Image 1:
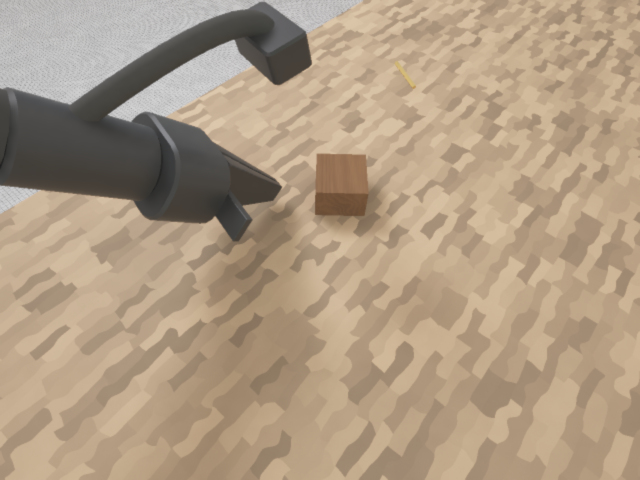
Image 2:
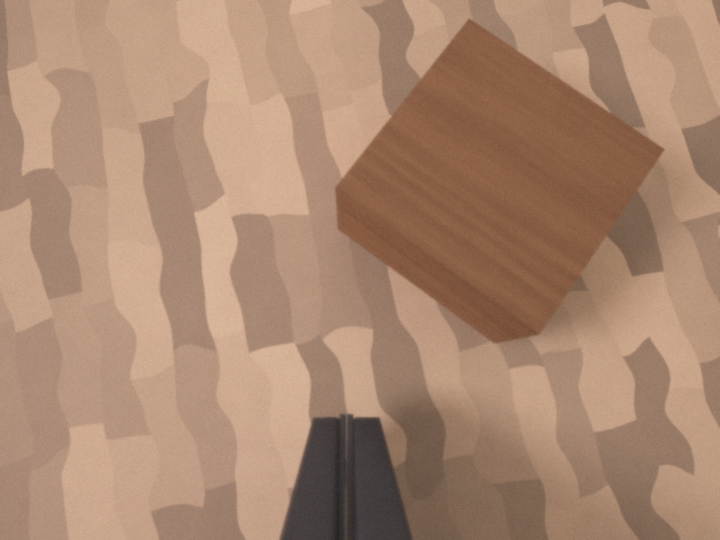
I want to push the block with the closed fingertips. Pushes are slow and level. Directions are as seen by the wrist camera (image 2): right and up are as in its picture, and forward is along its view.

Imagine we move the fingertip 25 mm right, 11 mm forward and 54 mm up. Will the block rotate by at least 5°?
Yes
